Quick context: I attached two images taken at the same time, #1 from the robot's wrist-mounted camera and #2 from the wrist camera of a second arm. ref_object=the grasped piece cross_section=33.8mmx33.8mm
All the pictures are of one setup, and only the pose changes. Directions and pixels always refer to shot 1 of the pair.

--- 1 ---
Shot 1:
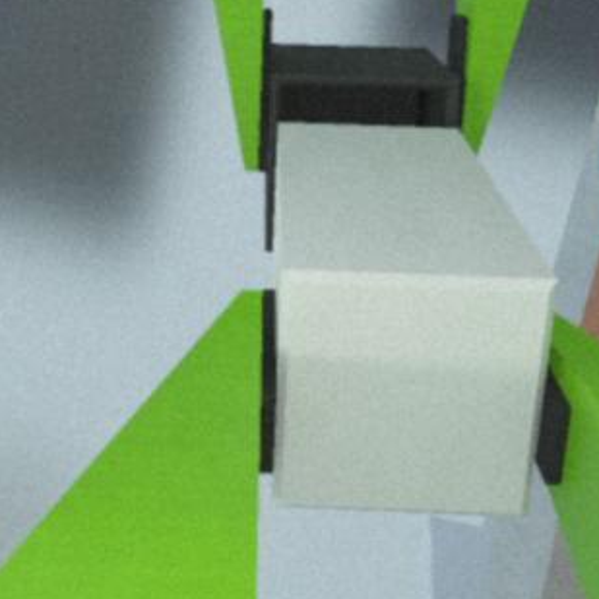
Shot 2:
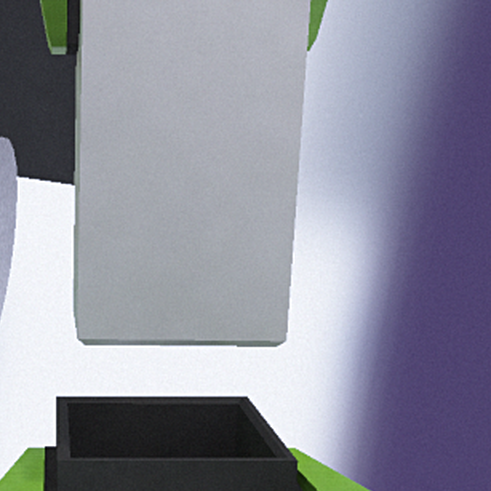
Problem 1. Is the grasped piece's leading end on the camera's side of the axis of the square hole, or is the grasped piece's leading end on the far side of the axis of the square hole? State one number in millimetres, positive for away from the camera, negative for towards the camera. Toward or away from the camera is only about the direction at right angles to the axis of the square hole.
3

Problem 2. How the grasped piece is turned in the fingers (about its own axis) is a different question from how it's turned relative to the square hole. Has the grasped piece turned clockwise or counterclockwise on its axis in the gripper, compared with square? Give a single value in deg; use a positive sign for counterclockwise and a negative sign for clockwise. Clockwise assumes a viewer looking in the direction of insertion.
0

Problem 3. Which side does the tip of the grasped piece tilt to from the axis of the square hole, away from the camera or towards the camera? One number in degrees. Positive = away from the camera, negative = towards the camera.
-2

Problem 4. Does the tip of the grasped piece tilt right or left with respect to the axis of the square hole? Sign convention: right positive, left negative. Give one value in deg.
1

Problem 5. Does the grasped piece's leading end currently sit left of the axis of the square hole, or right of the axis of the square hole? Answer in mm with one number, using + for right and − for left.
-2

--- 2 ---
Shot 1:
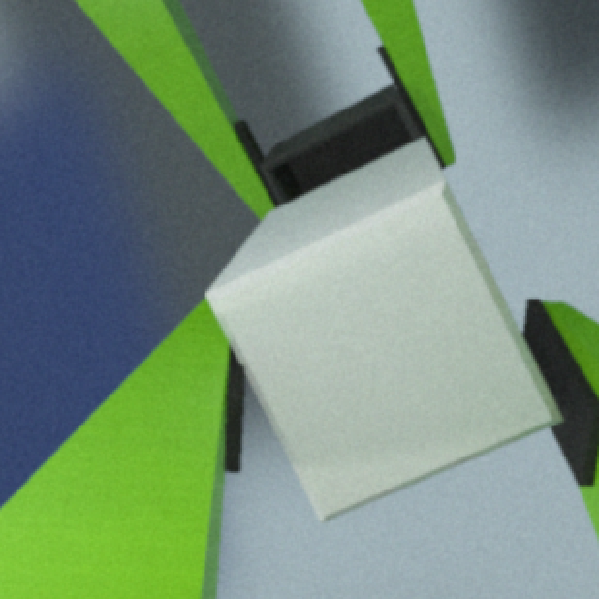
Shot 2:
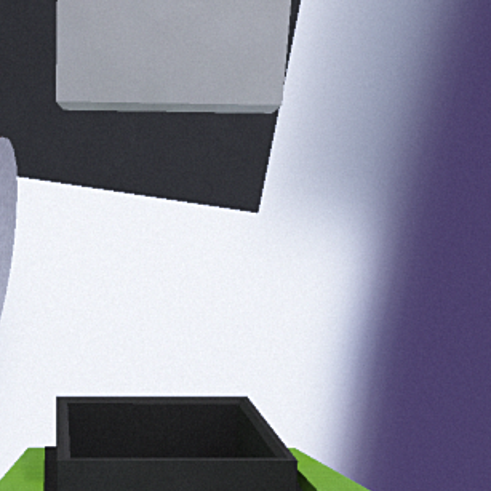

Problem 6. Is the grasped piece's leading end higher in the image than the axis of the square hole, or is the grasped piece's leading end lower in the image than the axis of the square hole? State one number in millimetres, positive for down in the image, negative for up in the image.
2

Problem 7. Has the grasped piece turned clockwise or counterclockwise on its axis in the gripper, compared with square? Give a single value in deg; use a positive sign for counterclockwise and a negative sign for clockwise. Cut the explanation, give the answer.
29

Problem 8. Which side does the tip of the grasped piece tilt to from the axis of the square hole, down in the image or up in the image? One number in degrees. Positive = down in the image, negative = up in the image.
2

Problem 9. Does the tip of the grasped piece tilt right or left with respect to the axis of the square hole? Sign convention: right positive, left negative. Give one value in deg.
2

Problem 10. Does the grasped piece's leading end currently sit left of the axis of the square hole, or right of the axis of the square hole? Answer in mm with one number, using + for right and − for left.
3

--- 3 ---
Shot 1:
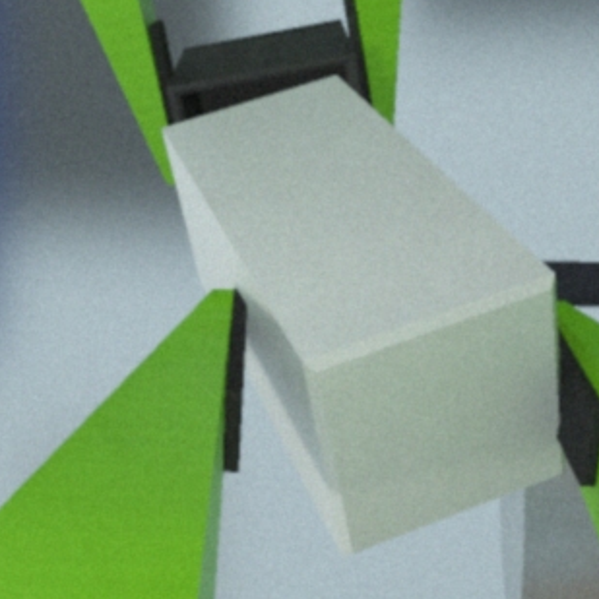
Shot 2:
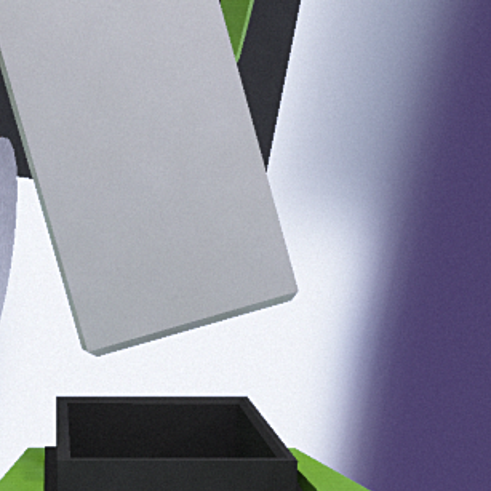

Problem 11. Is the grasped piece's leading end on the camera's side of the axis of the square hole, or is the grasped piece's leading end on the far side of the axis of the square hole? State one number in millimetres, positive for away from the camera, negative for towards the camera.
-1

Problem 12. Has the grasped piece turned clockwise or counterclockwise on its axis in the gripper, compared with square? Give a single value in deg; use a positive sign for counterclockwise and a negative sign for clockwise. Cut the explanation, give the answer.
13

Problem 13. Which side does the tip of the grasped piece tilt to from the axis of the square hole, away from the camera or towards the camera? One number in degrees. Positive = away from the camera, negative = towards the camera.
-9

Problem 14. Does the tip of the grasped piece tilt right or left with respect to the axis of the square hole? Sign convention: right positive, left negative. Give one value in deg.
-18

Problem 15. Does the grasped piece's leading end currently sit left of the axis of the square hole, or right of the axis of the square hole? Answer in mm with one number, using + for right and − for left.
-2
